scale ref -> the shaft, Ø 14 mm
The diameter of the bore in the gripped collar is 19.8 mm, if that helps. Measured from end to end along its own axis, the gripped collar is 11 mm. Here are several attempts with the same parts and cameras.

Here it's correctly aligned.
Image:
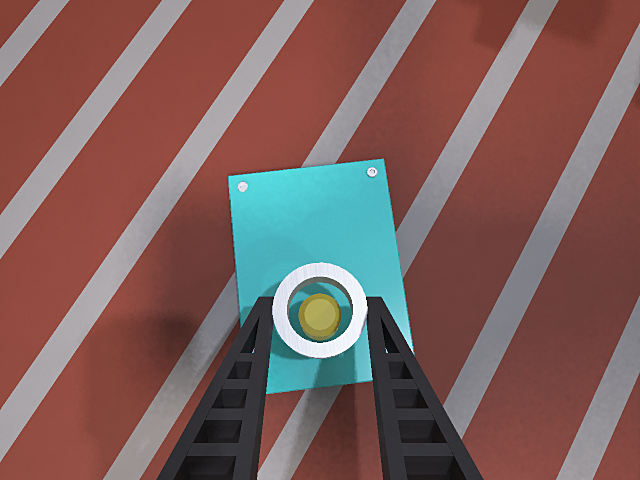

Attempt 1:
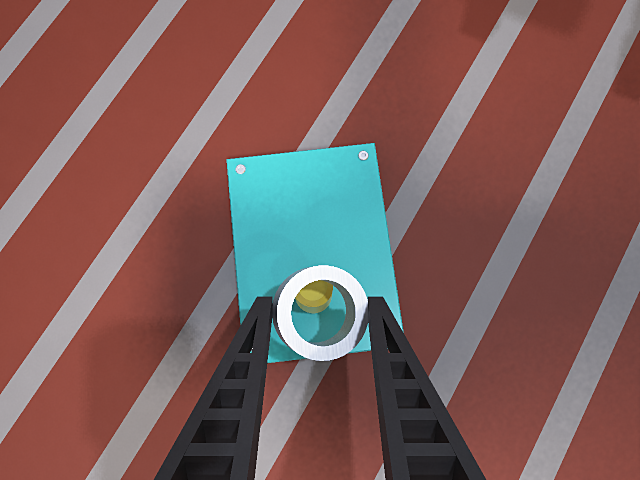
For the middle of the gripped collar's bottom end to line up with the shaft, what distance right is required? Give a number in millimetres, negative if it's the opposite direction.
-1.2

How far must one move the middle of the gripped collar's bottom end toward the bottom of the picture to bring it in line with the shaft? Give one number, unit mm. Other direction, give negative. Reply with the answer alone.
-9.9
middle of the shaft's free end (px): [312, 286]

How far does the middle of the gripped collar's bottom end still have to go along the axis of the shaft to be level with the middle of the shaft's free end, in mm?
Unclear from nearly end-on: about 0 to 16 mm. A side view would settle it.
